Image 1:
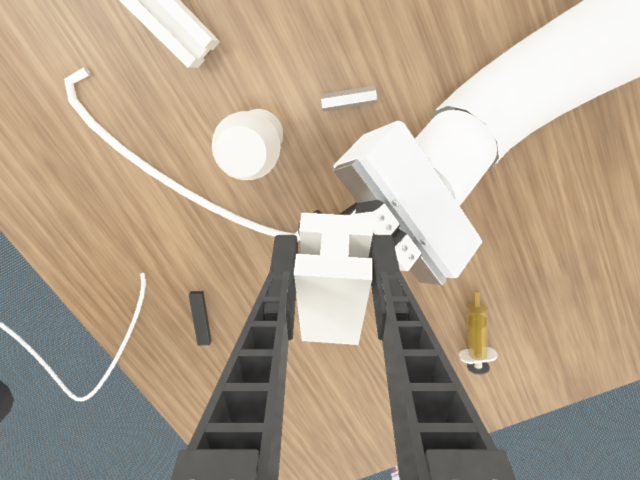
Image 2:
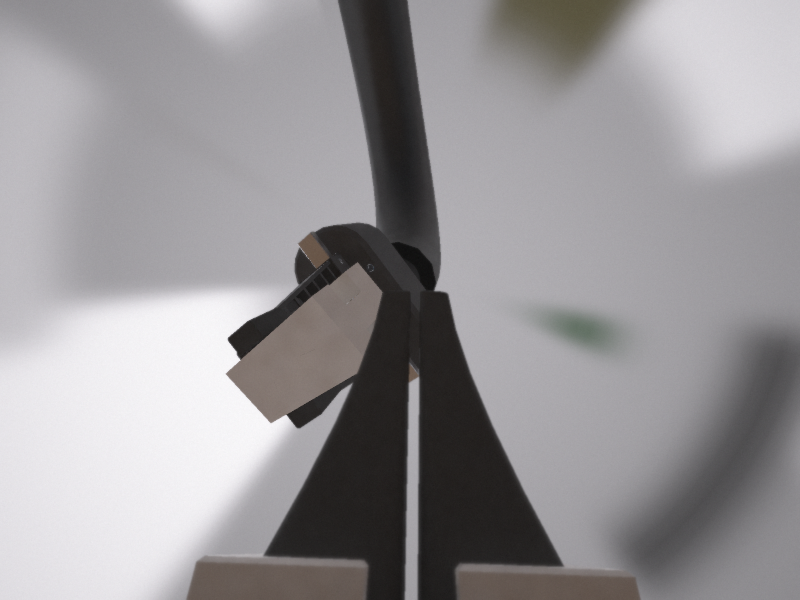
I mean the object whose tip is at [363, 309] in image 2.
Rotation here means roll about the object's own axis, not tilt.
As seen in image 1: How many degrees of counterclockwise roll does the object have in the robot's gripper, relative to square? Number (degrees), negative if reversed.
-4
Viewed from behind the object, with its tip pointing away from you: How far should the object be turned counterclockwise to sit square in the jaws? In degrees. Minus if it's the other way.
+4
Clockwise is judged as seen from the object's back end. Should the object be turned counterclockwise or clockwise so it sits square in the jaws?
counterclockwise
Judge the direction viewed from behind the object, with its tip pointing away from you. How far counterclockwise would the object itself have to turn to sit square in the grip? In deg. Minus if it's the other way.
+4
